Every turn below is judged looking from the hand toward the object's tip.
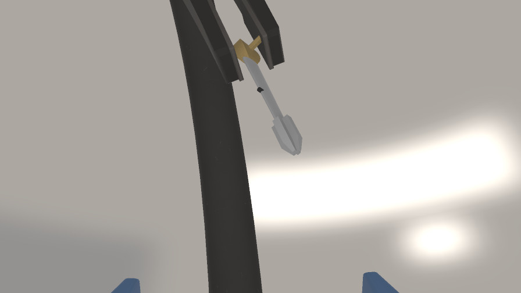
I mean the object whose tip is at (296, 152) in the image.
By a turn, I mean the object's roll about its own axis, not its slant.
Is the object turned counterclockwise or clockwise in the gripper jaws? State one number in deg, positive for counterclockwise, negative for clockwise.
-30
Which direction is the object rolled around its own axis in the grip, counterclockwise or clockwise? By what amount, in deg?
30° clockwise
